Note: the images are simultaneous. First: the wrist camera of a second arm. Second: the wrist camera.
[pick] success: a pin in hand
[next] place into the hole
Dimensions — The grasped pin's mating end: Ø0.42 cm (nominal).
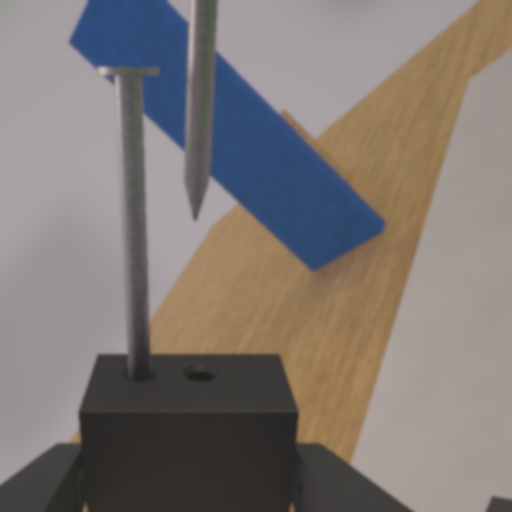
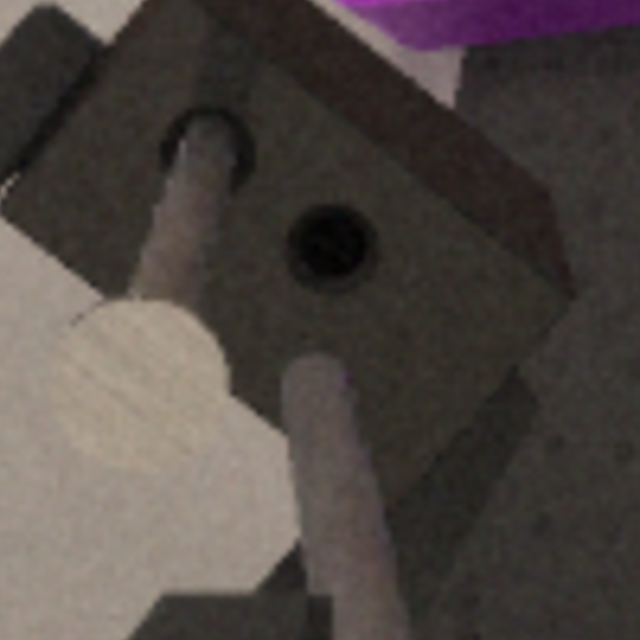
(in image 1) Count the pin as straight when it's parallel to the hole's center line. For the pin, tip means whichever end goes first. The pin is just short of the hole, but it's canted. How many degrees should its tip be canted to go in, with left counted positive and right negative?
-2°
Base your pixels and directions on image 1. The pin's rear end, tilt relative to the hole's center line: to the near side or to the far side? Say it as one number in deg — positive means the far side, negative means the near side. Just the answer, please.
5
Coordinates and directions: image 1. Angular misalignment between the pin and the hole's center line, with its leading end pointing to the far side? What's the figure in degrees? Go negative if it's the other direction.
-5
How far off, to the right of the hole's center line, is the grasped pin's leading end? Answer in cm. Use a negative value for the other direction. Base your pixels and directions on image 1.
-0.12
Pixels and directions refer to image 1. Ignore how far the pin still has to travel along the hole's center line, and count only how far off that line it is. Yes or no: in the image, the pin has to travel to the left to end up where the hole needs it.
No
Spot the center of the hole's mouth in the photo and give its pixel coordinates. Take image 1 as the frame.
(200, 372)
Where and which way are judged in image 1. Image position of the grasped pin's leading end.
(195, 220)
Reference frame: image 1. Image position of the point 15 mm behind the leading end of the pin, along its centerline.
(198, 124)
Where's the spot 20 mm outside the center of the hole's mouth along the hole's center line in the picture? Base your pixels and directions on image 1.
(201, 269)
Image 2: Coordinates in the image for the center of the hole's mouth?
(332, 250)
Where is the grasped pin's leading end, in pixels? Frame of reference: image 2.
(310, 359)
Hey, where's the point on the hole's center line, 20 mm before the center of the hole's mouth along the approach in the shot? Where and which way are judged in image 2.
(325, 335)
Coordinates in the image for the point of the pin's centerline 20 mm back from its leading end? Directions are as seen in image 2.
(329, 460)
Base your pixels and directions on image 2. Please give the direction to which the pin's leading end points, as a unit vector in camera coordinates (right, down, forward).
[-0.10, -0.11, 0.99]
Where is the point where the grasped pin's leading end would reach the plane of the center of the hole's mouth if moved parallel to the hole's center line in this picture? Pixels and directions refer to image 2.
(322, 236)
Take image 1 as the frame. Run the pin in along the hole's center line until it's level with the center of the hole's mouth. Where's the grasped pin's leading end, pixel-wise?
(194, 371)
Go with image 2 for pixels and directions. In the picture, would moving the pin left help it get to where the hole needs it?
No
